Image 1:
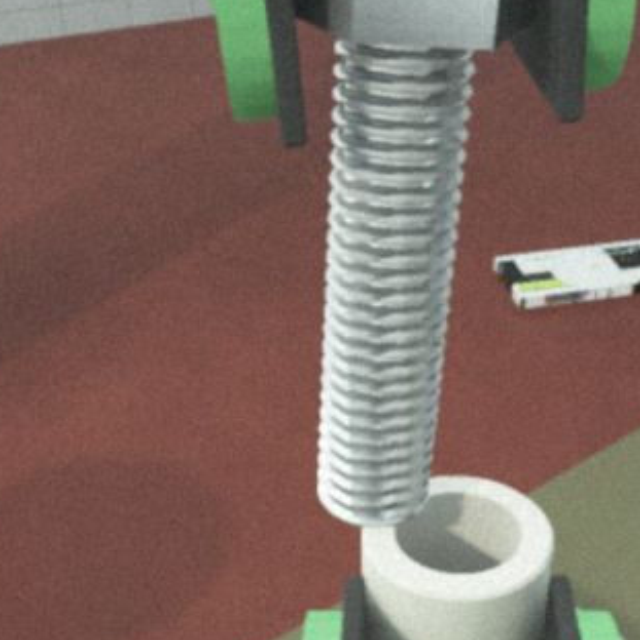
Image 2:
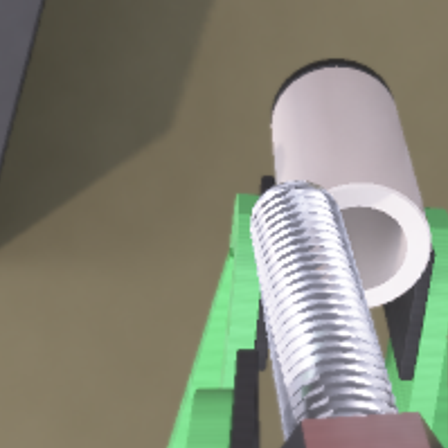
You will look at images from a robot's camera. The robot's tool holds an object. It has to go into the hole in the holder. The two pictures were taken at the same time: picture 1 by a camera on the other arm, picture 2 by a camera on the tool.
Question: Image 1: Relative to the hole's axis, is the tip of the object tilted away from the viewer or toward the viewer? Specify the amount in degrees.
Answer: 0.8° toward
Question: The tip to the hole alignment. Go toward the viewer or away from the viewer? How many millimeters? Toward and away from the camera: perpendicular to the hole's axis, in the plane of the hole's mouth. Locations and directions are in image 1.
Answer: 4.6 mm toward
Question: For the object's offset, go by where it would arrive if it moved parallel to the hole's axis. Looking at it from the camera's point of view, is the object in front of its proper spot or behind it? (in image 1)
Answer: behind
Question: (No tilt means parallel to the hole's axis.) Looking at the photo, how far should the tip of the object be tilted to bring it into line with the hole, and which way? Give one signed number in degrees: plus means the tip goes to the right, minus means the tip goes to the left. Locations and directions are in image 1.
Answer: 3.6°
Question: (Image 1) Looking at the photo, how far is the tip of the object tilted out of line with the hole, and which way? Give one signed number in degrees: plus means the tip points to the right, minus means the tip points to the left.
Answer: -3.6°
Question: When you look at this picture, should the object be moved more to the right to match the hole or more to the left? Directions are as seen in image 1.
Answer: right
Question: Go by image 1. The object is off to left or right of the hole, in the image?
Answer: Left
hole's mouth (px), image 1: x=457, y=531
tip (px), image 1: x=373, y=495
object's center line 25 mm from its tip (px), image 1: x=388, y=286
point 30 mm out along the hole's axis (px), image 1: x=470, y=272
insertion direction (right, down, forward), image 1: [-0.01, 0.82, 0.57]
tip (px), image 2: x=294, y=217
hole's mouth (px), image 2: x=357, y=249
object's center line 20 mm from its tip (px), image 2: x=315, y=307
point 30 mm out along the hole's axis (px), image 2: x=383, y=397
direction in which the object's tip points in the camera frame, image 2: [-0.10, -0.47, 0.88]
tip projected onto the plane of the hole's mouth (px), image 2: x=294, y=214
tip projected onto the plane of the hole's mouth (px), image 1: x=373, y=502
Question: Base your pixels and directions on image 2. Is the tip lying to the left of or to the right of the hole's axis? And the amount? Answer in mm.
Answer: 7.5 mm left
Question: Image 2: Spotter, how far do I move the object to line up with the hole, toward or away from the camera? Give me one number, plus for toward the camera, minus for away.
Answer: -6.8 mm
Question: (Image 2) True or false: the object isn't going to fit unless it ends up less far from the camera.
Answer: False
